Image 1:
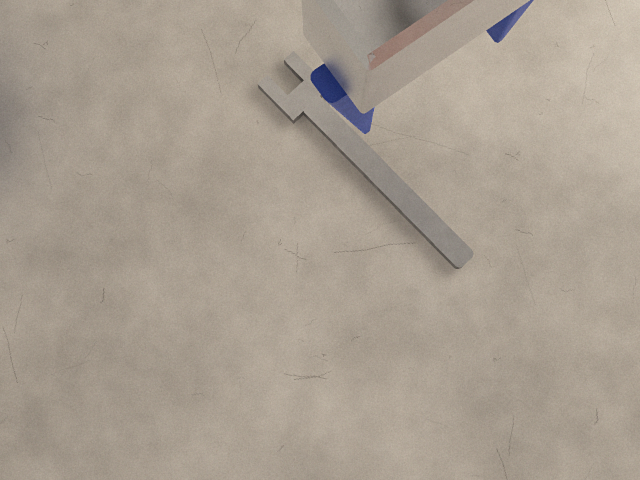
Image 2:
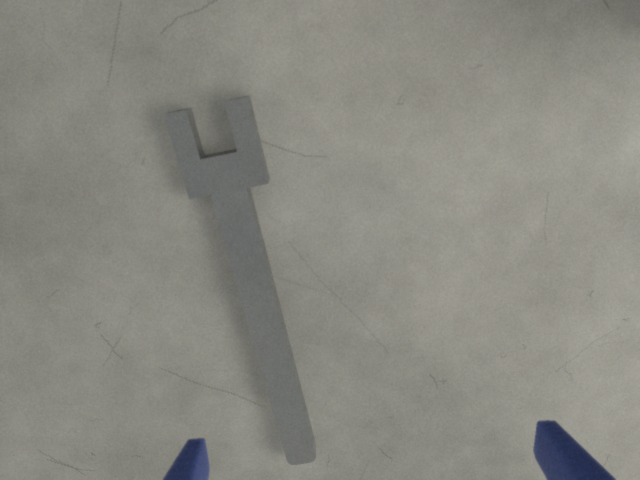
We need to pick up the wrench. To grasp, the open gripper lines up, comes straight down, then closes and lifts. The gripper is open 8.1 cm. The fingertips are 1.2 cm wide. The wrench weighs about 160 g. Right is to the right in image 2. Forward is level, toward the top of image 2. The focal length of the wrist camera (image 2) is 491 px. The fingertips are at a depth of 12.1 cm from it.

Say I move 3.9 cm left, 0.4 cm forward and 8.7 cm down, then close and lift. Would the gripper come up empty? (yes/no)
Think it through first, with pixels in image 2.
Open fingertips: [152, 285] and [349, 275]
Their height above the table: 0.3 cm
Way in: clear.
The fingers overlap it by 0.5 cm from their tips.
Width at the pads: 1.5 cm
Once gripped, the pads press on it about 5° from head-on.
Weight: about 160 g
Center of mass: [257, 289], 0.4 cm horizontally from the middle of where it's gripped
The pads can hold that.
Answer: no

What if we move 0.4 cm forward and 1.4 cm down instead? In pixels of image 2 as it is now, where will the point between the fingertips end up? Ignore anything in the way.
[365, 396]

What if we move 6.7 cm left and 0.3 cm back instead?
[98, 457]
